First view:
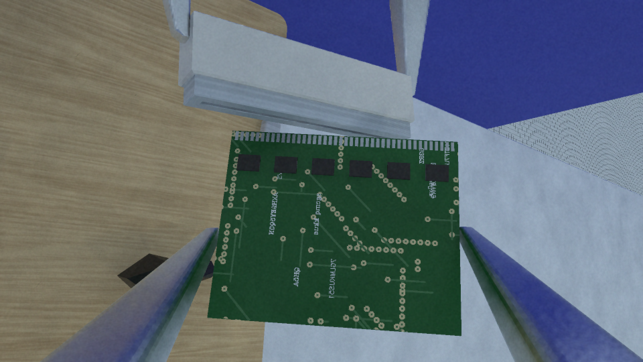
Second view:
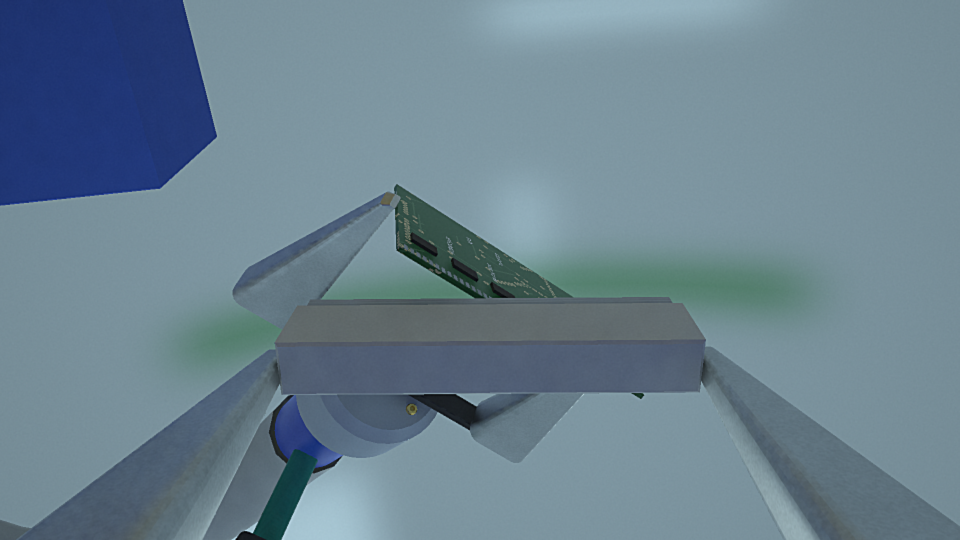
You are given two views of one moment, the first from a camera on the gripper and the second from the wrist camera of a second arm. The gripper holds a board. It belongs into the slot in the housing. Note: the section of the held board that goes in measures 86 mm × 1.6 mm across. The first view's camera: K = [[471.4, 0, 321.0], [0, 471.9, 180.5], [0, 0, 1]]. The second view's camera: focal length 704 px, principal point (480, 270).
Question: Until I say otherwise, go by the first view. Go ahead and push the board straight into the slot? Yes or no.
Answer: No. Tilt the board's tail end 6° to the right and 5° further from the camera, pivoting on its leading end. Turn it 36° clockwise, as seen from its tail end. Move the board 12.4 mm to the left and 1.4 mm nearer to the camera. Then guide it straight in.
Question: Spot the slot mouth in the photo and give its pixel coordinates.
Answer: (310, 123)
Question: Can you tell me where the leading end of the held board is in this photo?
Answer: (343, 136)
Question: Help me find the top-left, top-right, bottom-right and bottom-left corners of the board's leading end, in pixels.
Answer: (237, 130), (452, 141), (451, 142), (238, 132)
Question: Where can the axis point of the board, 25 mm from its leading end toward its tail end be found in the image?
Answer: (340, 199)
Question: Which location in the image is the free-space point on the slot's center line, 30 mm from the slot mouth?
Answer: (313, 201)
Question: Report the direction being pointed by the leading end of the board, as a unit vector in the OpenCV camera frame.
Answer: [0.07, -0.95, 0.30]
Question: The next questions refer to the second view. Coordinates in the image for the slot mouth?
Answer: (489, 316)
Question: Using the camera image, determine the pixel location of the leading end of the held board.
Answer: (528, 327)
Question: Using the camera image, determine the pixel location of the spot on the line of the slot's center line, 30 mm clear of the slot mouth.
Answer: (488, 275)
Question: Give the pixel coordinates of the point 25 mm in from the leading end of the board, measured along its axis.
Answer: (513, 293)
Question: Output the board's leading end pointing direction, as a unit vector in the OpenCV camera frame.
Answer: [0.12, 0.35, -0.93]
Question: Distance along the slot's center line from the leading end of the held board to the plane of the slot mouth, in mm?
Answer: 5.2 mm
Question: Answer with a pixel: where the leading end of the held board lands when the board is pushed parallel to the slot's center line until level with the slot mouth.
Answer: (529, 336)
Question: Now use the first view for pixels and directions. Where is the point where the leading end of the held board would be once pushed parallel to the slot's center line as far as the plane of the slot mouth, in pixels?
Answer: (343, 123)
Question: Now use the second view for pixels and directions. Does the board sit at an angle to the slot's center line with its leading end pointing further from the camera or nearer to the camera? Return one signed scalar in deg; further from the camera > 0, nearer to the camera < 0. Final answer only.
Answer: 0
